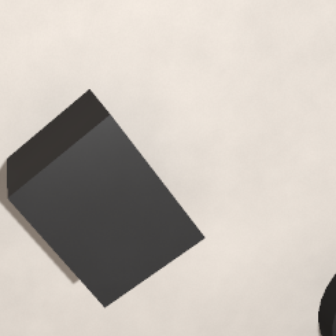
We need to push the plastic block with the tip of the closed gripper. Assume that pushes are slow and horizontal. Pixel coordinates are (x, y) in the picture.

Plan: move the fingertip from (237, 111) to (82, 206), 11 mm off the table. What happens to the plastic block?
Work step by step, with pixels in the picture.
In the picture, it goes mostly left.
The center of mass is at (96, 194). Projected to the push's height, it's at (90, 180).
The push's line passes below the center of mass.
Pushing left, below the center of mass, turns it clockwise.
Answer: It slides, and turns clockwise by about 40° (seen from above).
